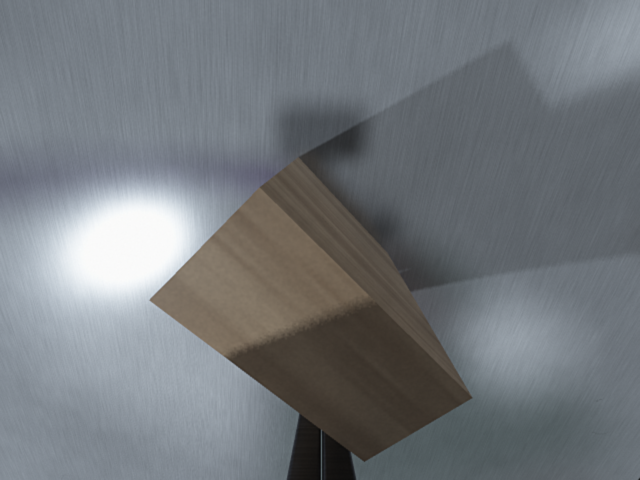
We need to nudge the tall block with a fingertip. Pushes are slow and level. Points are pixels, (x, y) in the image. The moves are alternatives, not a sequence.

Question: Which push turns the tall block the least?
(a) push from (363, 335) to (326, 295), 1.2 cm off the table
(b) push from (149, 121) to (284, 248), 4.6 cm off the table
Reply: (b)

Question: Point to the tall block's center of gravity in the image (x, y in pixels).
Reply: (321, 266)
